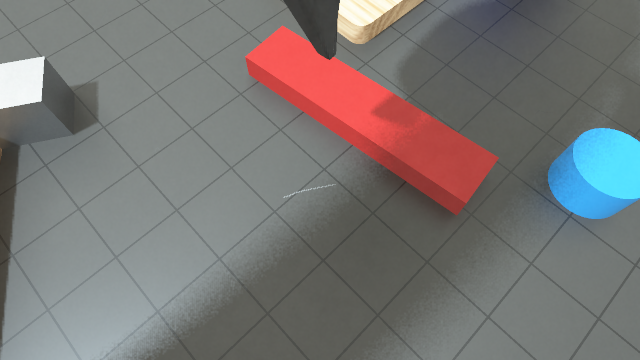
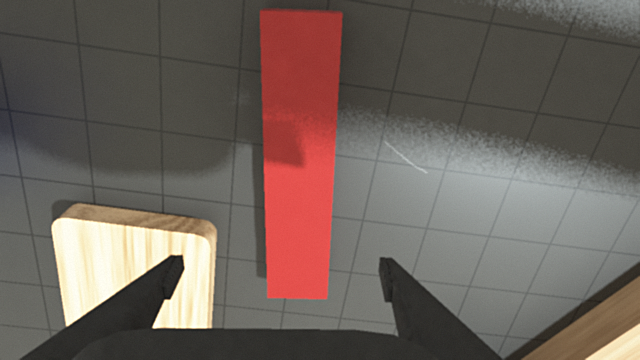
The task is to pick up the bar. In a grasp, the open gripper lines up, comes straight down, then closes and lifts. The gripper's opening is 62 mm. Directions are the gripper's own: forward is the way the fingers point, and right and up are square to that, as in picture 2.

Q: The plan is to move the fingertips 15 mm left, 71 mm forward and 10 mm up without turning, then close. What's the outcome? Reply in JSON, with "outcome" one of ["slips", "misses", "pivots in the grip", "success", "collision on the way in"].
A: {"outcome": "collision on the way in"}

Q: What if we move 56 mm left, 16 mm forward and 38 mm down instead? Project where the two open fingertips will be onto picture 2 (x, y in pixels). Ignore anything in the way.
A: (66, 312) and (224, 314)

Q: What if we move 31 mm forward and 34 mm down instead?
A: (215, 281) and (362, 282)

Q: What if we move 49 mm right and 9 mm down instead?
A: (338, 284) and (524, 286)

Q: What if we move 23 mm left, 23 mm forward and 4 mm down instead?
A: (140, 230) and (307, 232)

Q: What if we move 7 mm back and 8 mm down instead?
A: (181, 294) and (379, 296)

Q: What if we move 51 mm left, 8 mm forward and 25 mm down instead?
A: (58, 300) and (229, 302)

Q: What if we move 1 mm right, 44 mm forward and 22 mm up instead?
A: (211, 145) and (370, 147)

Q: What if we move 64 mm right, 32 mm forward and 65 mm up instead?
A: (390, 37) and (581, 41)
